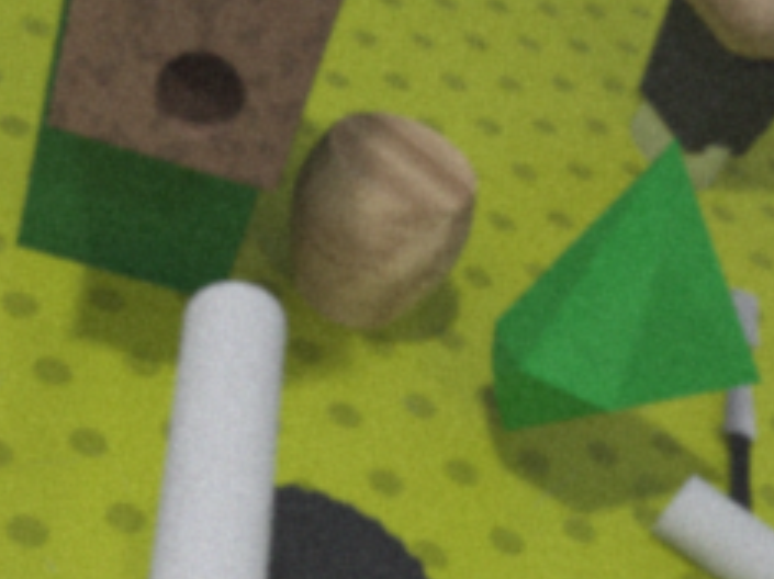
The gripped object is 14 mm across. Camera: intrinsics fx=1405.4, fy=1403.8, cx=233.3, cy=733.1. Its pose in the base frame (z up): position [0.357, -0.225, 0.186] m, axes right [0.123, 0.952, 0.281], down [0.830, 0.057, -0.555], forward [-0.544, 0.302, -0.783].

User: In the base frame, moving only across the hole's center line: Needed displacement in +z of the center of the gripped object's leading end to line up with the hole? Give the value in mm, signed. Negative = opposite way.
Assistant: -1.0
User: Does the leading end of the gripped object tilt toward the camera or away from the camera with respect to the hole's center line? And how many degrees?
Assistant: Toward, 2.6 deg
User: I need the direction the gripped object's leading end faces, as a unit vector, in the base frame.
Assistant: [-0.98, 0.19, 0.05]
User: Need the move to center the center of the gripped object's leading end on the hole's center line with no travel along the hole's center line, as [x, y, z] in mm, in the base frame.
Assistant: [-1.6, -8.7, -1.0]
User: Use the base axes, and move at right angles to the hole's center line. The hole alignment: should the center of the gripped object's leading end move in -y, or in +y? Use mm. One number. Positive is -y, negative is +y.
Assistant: +8.7
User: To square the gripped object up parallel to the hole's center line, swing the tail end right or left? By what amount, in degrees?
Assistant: Right, 0.6 deg
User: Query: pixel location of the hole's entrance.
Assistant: [199, 95]
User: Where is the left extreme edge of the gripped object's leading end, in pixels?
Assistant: [185, 318]
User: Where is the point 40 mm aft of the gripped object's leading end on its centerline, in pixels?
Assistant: [212, 541]
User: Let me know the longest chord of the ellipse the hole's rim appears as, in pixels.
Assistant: 92 px
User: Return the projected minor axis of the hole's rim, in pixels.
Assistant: 86 px
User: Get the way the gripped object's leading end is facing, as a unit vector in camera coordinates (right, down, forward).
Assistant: [0.07, -0.83, 0.55]
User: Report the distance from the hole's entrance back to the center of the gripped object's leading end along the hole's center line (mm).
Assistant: 56.1 mm
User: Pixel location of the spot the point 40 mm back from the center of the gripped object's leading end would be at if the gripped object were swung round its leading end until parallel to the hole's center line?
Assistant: [217, 531]
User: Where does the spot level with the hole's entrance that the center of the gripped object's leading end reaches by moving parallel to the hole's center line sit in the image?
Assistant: [253, 106]
